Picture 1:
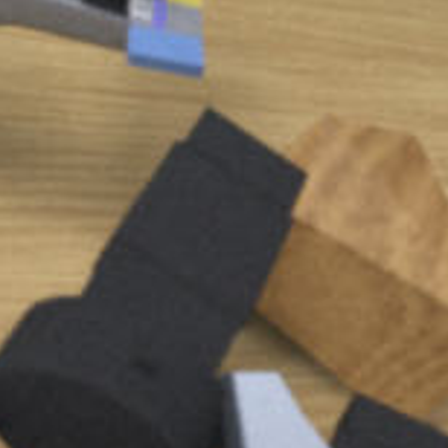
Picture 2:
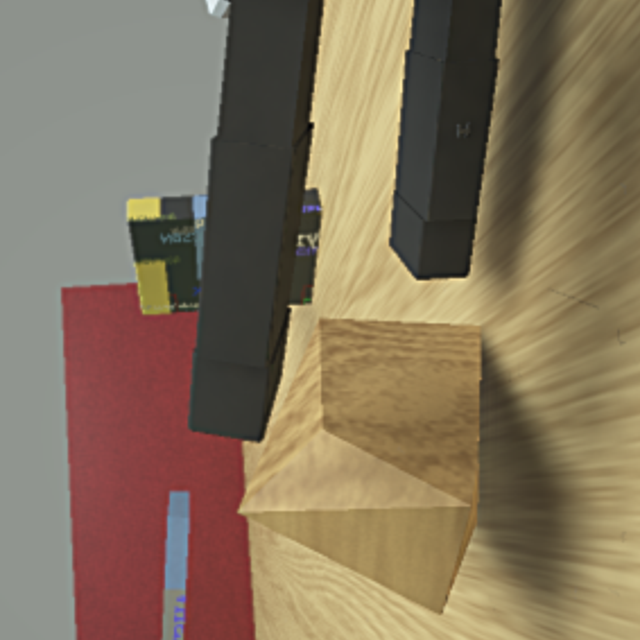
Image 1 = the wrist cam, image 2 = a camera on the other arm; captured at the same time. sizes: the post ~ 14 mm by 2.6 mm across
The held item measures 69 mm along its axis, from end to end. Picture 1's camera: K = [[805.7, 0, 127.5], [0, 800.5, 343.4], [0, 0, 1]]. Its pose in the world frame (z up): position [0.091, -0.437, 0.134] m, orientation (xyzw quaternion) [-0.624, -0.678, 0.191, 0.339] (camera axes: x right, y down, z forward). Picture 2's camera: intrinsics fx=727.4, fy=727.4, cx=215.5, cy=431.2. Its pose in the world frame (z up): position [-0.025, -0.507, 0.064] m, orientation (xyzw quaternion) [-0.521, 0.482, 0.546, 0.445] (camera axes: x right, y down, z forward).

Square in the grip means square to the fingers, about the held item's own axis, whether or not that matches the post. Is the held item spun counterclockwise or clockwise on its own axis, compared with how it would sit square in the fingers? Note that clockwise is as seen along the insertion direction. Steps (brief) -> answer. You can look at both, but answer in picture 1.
Across its leading end, its midline runs from (194, 124) to (294, 192)
Square in the fingers, that would run from (187, 144) to (304, 173)
So it's rolled about 24° clockwise
So: clockwise
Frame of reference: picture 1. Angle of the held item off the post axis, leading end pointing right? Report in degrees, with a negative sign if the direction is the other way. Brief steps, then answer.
Leading end at (244, 158)
50 mm back along its center line: (139, 346)
If it were straight, that would be at (269, 381)
The difference has a component of 127.7 px left
At about 6.92 px/mm, that's 127.7 / 6.92 = 18.5 mm
Its back end leans asin(18.5 / 50) = 22° that way, so its leading end points right
So: +22
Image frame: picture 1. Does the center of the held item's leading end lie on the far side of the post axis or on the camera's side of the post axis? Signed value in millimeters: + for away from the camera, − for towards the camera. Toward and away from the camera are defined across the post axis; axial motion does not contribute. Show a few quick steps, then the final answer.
Picture 1: leading end at (244, 158), post at (166, 65)
Picture 2: leading end at (238, 402), post at (179, 503)
Let g be the gap along the axis, d the offset away from picture 1's camera, and s the offset to the right in picture 1
s ≈ 13.1 mm
In picture 1 it looks 16.8 mm out along the axis: 0.55 g + 0.84 d - 0.06 s = 16.8
In picture 2 it looks 15.7 mm out along the axis: 0.97 g + 0.08 d + 0.22 s = 15.7
Solving: g = 12.1 mm, d = 13.0 mm
So: +13.0
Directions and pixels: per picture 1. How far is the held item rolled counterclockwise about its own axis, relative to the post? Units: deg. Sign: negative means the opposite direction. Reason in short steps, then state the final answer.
Across its leading end, its midline runs from (194, 124) to (294, 192)
Matched to the post, that would run from (189, 134) to (300, 183)
So it's rolled about 12° clockwise
So: -12
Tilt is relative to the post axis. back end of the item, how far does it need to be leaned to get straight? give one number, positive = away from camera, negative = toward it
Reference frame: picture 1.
+7°
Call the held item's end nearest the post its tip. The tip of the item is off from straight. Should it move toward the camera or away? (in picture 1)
toward
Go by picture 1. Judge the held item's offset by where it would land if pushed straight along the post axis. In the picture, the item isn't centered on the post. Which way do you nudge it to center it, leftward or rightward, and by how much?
Leftward, 13.1 mm
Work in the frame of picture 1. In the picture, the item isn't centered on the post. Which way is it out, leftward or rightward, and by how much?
Rightward, 13.1 mm
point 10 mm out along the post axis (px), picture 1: (166, 98)
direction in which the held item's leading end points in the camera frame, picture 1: [0.40, -0.69, 0.61]
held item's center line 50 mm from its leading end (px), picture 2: (279, 25)
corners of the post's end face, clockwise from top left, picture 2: (170, 491), (188, 492), (189, 517), (167, 516)
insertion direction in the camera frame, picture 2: [-0.05, 0.99, 0.14]
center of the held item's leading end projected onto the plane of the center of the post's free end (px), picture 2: (233, 480)
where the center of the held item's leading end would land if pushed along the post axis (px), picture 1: (240, 118)
